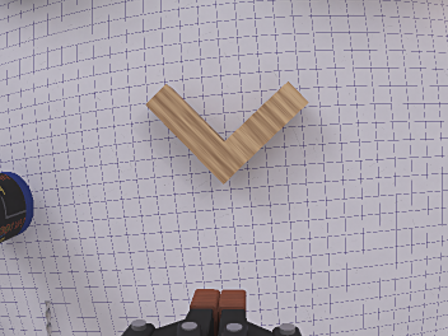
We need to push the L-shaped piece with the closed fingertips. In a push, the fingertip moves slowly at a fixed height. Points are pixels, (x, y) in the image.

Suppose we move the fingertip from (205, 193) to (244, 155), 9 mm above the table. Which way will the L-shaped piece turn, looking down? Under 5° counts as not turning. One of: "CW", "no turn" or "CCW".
CCW
